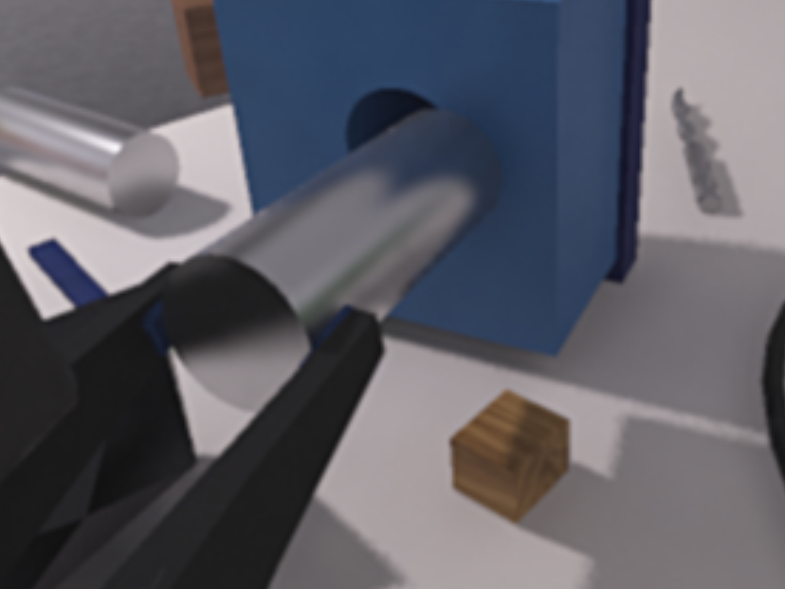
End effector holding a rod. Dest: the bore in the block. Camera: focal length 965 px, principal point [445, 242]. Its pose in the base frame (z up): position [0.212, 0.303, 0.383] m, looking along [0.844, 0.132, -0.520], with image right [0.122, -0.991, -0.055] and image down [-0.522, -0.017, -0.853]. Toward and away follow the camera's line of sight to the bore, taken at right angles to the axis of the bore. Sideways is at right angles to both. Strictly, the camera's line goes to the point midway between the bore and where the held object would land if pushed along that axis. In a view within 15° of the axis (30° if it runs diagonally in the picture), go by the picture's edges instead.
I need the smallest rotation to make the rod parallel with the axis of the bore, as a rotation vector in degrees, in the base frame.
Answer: [-2, -6, -1]

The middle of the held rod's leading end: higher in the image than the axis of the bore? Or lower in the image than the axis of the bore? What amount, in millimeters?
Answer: 10.0 mm lower

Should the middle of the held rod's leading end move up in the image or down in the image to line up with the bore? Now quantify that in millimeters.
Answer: 10.0 mm up

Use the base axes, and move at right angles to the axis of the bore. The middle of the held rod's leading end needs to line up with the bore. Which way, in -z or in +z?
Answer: +z

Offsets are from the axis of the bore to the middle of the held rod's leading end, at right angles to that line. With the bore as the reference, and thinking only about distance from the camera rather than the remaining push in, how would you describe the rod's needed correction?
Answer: Further from the camera

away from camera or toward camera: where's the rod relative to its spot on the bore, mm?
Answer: toward camera, 7.8 mm

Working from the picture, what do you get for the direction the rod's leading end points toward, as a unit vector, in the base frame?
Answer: [0.95, -0.30, -0.11]

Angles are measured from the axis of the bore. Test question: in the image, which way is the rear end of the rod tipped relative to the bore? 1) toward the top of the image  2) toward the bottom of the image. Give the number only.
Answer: 1

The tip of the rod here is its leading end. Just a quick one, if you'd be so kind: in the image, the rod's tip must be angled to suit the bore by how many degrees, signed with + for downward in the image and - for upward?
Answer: -4°

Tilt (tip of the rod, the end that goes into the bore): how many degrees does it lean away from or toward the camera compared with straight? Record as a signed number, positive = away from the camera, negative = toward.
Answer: 5°

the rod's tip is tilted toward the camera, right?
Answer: no
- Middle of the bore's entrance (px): [403, 151]
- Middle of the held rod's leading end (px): [443, 170]
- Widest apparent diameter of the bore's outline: 135 px
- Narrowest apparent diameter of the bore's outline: 104 px
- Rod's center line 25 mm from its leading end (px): [395, 208]
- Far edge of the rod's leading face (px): [404, 205]
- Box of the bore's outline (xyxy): [345, 87, 464, 210]
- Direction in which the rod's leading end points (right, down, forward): [0.42, -0.40, 0.81]
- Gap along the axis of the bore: 3.6 mm
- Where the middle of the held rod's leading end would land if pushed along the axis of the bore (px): [449, 164]
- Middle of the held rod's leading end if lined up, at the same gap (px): [396, 157]
